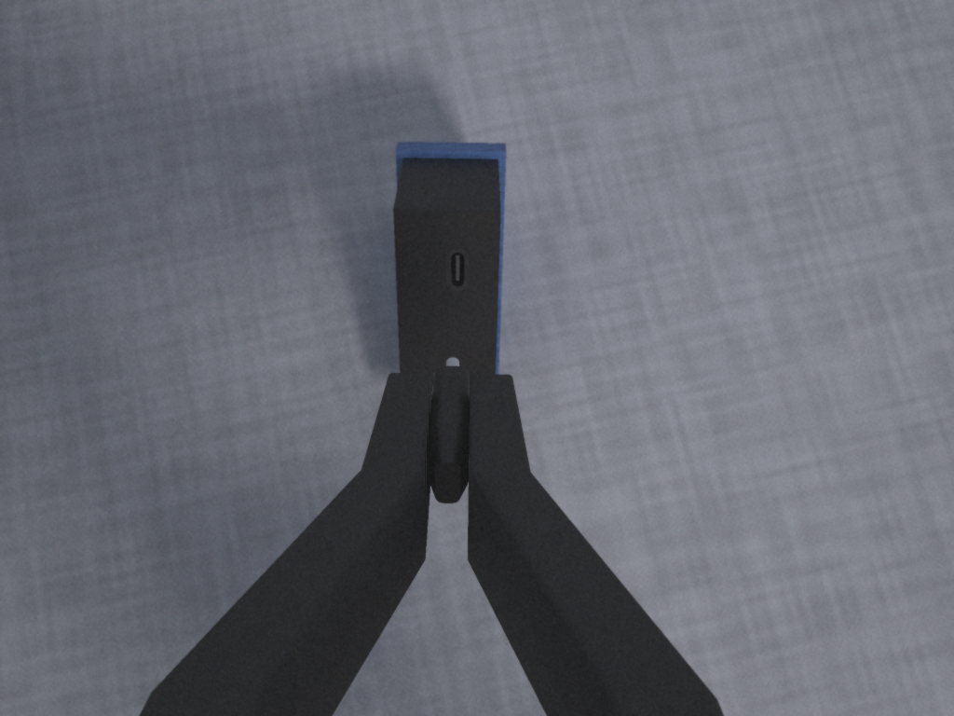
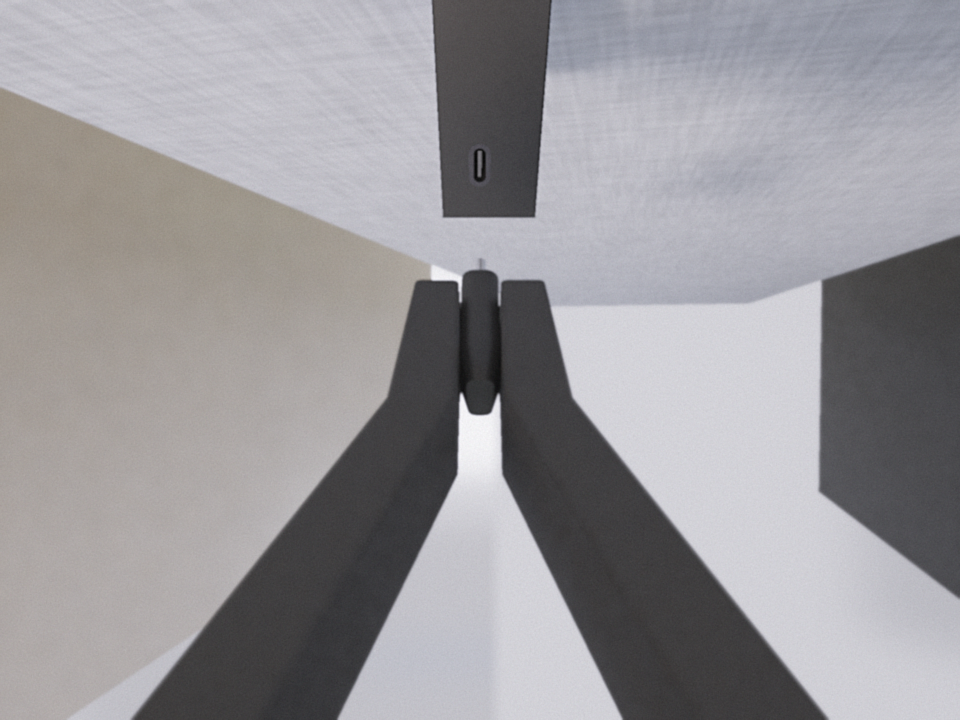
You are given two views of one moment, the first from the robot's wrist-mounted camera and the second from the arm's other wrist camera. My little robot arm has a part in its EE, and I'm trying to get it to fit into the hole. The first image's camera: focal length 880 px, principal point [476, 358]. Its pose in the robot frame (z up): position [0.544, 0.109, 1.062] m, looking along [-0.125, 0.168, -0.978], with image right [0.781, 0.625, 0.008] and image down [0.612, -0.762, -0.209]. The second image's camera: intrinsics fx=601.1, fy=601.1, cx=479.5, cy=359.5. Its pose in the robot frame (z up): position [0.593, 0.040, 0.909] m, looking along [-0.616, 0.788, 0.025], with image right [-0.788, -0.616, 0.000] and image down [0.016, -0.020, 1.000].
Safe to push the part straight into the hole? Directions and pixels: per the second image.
Yes. It's lined up and straight, so slide it straight in.
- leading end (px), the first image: [452, 374]
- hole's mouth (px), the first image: [457, 269]
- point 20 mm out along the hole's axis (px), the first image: [455, 313]
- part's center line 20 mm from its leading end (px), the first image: [449, 439]
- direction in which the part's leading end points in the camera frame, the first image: [0.00, -0.55, 0.83]
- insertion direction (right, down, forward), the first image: [0.00, -0.55, 0.83]
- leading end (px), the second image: [479, 274]
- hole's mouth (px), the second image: [479, 165]
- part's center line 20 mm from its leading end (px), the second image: [480, 348]
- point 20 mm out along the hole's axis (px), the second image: [479, 210]
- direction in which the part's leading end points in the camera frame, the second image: [0.00, -0.72, 0.70]
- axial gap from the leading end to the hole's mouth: 42.9 mm
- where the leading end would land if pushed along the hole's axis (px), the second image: [479, 165]
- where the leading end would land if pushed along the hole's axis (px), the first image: [457, 270]
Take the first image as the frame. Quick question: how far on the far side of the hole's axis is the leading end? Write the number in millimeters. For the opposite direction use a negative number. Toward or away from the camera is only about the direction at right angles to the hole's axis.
0.1
